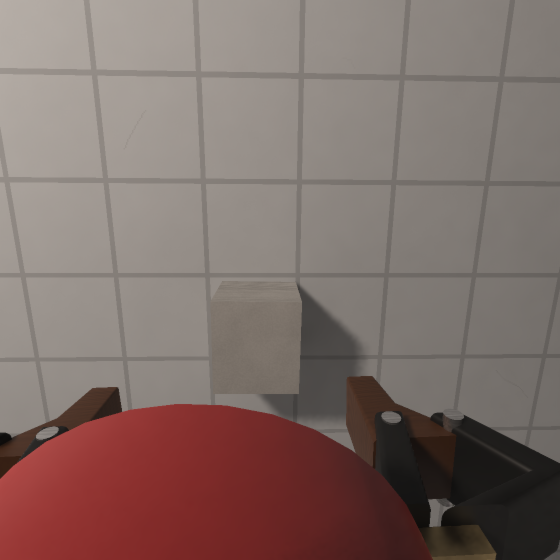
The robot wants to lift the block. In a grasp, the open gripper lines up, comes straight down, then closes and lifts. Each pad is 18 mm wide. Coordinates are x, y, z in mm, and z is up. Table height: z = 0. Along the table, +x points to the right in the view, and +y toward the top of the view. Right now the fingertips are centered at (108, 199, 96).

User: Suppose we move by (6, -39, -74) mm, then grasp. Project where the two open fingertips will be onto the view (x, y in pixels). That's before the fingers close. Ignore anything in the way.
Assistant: (197, 393) and (325, 387)

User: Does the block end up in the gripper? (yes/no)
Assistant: no

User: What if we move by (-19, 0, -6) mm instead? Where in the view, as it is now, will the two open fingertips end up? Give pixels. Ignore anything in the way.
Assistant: (71, 401) and (285, 392)

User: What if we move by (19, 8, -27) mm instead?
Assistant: (197, 350) and (379, 342)

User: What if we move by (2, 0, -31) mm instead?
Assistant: (158, 366) and (334, 358)
